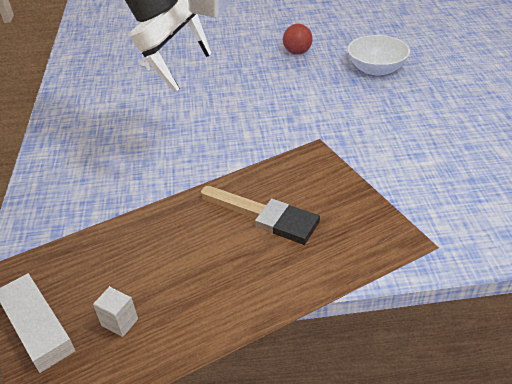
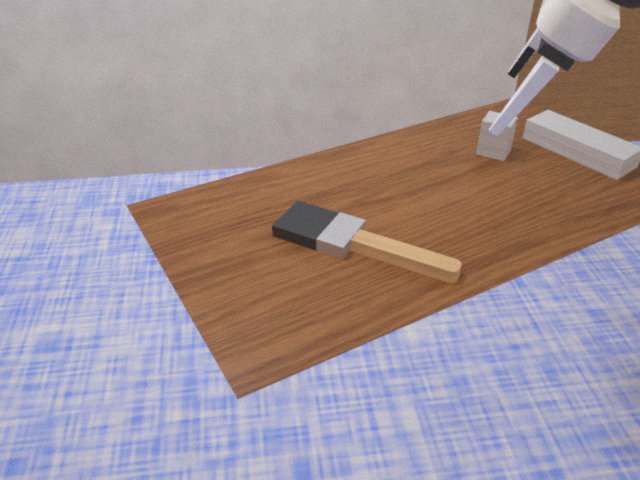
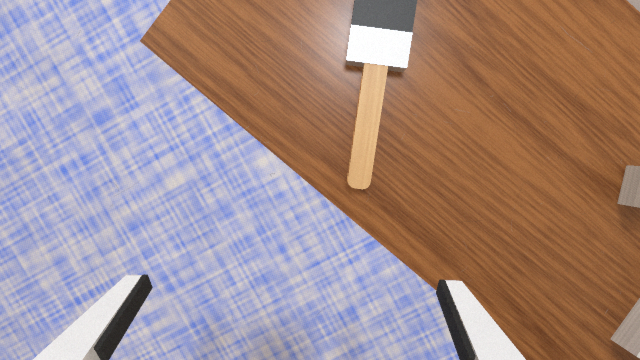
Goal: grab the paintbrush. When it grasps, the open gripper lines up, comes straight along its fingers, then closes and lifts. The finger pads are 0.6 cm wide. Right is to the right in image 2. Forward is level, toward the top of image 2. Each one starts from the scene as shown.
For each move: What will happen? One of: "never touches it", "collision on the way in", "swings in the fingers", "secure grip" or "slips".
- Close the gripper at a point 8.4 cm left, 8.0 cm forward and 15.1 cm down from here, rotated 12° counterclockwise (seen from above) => never touches it
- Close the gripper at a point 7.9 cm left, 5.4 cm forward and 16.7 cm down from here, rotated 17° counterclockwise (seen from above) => collision on the way in
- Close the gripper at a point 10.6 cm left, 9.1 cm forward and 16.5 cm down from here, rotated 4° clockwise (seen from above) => secure grip
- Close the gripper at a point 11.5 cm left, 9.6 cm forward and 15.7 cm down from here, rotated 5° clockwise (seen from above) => never touches it
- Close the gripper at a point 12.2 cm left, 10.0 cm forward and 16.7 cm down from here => secure grip
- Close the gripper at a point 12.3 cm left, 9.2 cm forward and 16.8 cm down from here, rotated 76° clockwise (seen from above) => collision on the way in
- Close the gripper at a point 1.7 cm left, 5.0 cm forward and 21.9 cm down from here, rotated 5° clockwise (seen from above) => collision on the way in
